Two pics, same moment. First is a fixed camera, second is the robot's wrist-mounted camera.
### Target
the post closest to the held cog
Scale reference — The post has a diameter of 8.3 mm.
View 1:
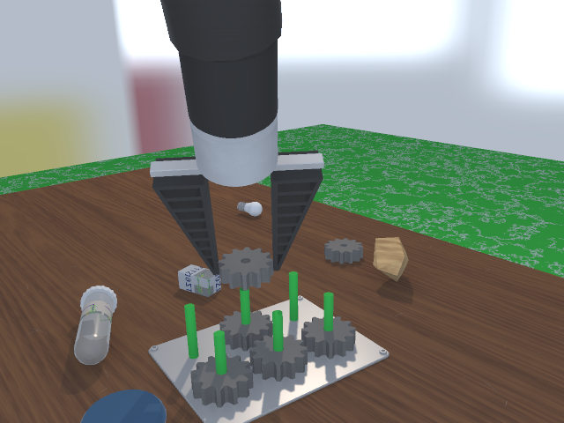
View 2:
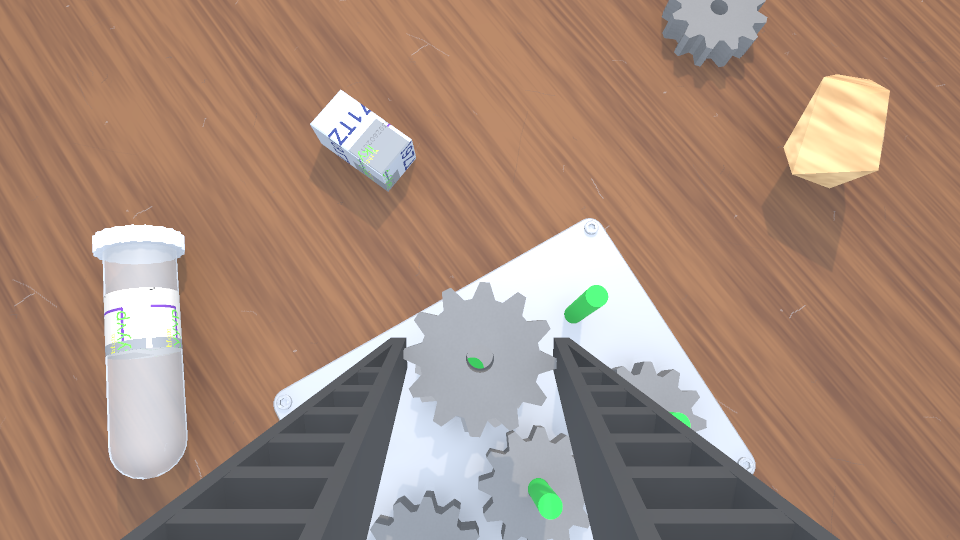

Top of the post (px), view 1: (244, 288)
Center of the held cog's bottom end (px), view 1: (246, 274)
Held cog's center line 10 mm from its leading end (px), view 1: (246, 265)
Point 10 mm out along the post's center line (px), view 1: (243, 278)
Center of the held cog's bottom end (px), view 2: (480, 355)
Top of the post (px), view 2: (472, 369)
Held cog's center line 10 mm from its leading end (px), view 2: (480, 357)
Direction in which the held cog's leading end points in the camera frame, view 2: [0.00, 0.09, 1.00]
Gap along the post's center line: 11 mm
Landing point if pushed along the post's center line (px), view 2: (479, 357)
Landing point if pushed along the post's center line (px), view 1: (247, 286)

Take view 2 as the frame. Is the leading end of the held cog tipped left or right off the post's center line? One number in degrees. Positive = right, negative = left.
0.8

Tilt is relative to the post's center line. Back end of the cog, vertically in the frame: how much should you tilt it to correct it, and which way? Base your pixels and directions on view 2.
7.7°, up

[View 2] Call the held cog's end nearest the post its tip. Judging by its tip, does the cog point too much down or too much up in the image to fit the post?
up

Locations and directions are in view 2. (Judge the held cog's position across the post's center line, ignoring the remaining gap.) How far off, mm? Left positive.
-3 mm

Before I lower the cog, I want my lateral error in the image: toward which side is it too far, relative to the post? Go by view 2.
The right.

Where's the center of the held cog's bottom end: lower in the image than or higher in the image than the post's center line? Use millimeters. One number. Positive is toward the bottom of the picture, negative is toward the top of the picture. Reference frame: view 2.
-4

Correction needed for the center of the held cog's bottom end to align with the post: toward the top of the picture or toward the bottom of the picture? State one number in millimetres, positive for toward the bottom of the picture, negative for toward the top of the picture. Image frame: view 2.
4
